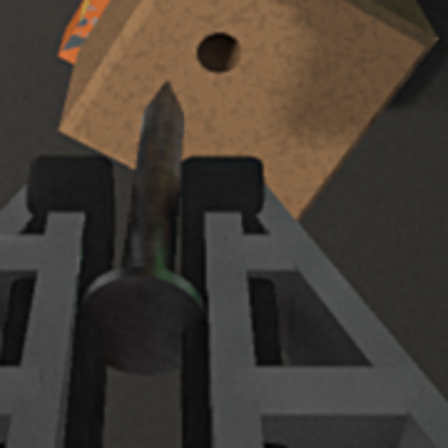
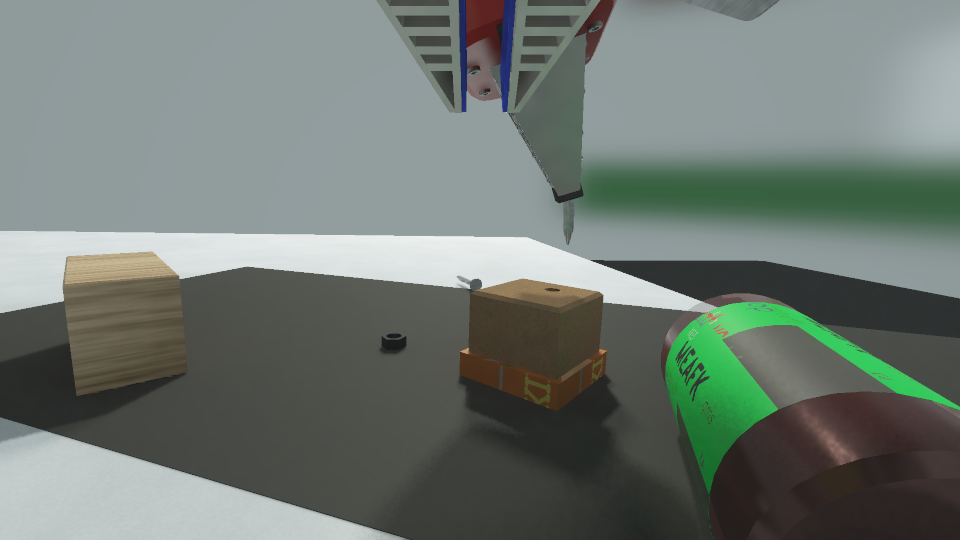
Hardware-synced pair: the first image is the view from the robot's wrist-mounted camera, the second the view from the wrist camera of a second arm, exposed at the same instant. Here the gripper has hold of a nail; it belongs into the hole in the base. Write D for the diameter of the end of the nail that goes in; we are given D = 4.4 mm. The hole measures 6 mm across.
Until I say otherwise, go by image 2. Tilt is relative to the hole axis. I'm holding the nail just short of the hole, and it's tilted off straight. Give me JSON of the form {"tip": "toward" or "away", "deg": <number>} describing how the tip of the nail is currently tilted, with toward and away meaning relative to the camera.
{"tip": "toward", "deg": 2}

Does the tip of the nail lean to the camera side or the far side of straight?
It leans to the camera side, by 2°.

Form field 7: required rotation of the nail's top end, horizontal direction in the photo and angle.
Right, 2°

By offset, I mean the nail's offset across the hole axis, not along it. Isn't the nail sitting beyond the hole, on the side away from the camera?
Yes

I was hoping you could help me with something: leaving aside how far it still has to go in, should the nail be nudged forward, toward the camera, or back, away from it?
forward

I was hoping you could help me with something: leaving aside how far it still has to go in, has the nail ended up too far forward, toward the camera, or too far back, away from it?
back

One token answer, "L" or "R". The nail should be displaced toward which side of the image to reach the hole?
L

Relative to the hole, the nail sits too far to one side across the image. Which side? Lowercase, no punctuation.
right

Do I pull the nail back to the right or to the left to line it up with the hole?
left
